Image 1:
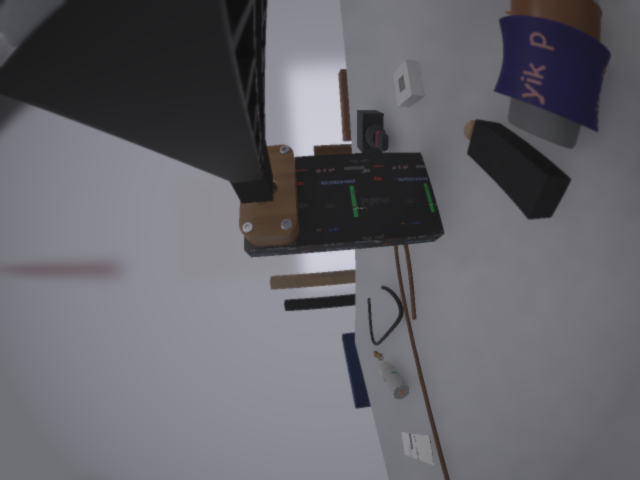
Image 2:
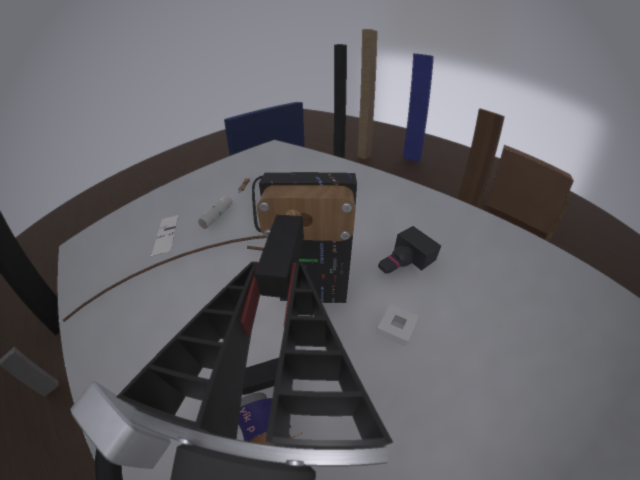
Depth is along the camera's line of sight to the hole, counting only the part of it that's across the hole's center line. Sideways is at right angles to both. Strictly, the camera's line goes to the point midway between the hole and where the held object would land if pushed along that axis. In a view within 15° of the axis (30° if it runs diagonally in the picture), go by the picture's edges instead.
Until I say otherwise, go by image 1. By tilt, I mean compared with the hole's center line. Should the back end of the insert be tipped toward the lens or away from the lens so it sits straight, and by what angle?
Away from the lens, 4.1°
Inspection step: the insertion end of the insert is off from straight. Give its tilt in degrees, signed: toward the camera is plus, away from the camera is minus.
-4.1°
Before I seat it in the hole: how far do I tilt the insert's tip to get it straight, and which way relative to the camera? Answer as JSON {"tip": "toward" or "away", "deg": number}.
{"tip": "toward", "deg": 4.1}
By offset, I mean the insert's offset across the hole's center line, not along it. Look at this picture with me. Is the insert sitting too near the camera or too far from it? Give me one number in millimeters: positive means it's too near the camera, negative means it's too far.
+4 mm
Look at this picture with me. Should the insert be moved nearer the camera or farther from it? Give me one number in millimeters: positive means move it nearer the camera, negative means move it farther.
-4 mm
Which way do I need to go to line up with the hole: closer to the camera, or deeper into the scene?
Deeper into the scene.
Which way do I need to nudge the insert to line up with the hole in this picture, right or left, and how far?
Right, 6 mm
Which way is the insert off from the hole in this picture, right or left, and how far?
Left, 6 mm
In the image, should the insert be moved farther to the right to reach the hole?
Yes
